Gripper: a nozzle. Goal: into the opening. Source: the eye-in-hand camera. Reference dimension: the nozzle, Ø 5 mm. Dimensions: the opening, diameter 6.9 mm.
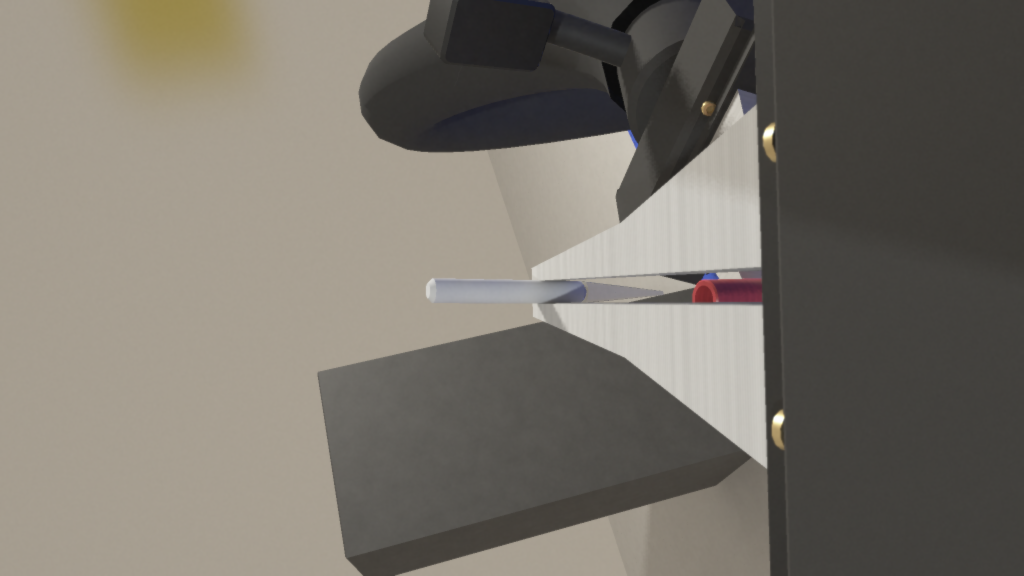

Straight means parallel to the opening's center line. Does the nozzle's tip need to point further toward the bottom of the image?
No
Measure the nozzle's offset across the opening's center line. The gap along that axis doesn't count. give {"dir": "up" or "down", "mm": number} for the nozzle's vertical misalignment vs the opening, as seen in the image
{"dir": "up", "mm": 1.8}
